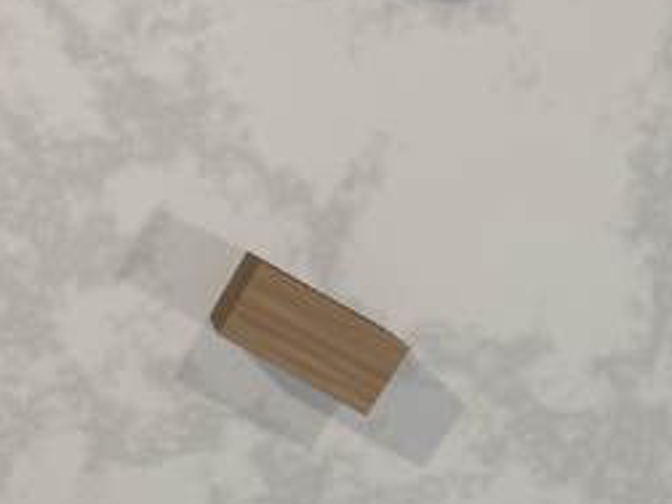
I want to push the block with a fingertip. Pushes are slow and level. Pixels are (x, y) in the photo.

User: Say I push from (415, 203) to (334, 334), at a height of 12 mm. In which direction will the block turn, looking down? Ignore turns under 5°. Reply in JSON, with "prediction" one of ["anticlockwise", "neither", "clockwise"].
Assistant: {"prediction": "clockwise"}
